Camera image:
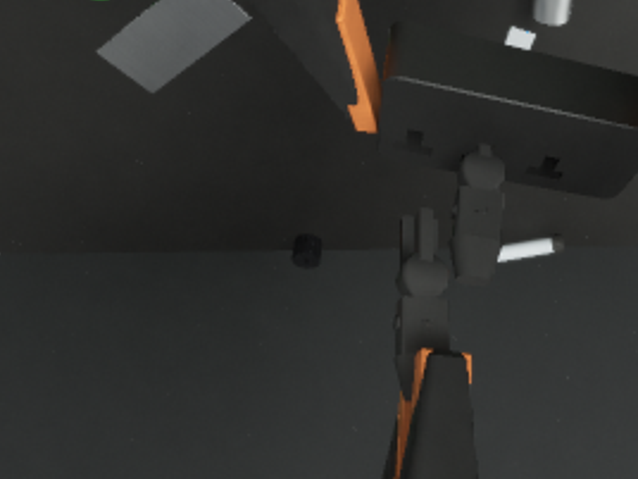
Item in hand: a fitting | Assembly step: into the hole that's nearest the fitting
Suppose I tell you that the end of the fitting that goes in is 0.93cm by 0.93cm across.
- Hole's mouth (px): (413, 141)
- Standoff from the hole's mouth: 19 mm
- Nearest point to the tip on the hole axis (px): (406, 206)
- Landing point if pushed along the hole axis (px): (428, 151)
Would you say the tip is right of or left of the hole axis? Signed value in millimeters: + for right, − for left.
+4
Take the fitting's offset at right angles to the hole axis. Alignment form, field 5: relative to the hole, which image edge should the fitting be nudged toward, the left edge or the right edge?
Left edge
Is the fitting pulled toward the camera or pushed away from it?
pushed
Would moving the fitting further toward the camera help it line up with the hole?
Yes
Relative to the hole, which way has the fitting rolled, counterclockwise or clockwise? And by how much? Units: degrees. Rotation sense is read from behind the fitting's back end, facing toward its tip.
Can't tell exactly from this view: somewhere between 25 degrees clockwise and 3 degrees counterclockwise. A closer look or another angle would help.
